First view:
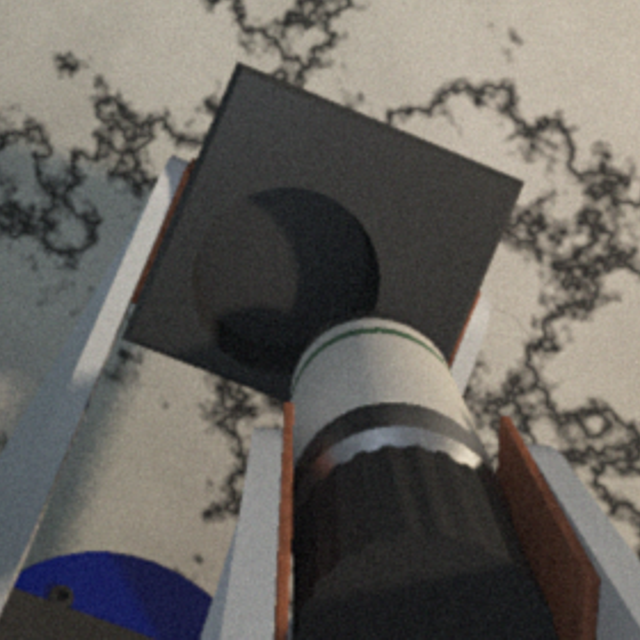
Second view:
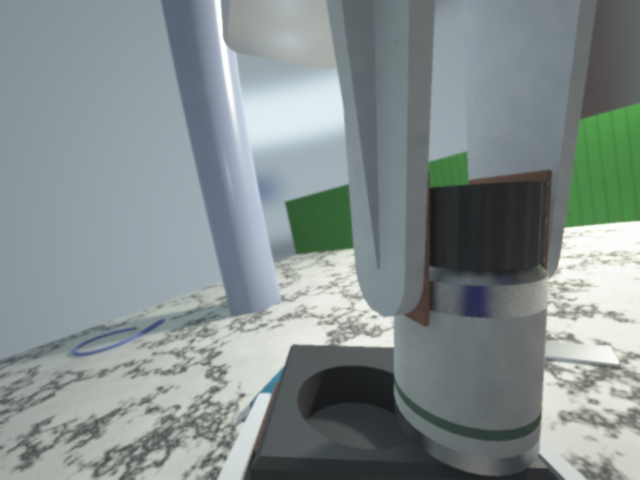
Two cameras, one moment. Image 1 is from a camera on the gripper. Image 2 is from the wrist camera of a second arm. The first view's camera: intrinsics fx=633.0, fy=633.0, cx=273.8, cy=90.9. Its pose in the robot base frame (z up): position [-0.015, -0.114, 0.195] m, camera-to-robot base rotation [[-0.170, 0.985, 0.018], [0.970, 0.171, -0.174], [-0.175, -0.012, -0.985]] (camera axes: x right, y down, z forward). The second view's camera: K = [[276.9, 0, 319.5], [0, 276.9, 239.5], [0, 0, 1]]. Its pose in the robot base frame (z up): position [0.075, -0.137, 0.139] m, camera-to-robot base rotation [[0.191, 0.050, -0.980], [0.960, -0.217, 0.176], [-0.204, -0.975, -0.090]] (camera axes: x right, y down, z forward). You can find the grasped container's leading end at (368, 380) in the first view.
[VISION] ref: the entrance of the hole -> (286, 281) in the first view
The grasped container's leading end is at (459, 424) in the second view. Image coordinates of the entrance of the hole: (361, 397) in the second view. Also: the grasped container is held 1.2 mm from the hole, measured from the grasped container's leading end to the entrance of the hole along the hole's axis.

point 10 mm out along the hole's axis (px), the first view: (291, 304)
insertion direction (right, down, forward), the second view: [-0.02, 1.00, 0.05]

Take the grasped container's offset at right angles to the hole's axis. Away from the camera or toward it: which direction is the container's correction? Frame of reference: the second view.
Away from the camera.

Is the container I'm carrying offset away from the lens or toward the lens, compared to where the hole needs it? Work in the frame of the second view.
It's offset toward the lens.
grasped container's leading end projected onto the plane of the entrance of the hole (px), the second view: (459, 430)
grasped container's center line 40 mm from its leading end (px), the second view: (462, 218)
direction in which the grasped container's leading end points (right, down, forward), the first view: [0.04, -0.07, 1.00]

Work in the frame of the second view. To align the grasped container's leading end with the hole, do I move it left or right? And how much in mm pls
left, 19.8 mm

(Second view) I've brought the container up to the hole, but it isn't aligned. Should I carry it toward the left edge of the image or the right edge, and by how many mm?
The left edge, 19.8 mm
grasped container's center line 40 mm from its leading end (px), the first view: (414, 604)
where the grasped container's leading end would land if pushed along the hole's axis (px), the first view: (367, 376)

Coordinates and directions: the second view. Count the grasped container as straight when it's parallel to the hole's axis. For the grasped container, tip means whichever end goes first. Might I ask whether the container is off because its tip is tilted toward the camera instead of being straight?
No

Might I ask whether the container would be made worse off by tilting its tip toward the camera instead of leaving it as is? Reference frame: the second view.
No

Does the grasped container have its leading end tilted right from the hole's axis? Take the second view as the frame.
yes

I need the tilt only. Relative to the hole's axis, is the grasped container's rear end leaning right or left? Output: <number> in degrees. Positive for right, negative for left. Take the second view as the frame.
-2
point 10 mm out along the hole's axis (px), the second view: (362, 355)
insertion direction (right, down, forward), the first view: [-0.05, -0.03, 1.00]

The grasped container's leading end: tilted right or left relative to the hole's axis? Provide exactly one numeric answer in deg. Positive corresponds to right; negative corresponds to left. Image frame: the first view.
6
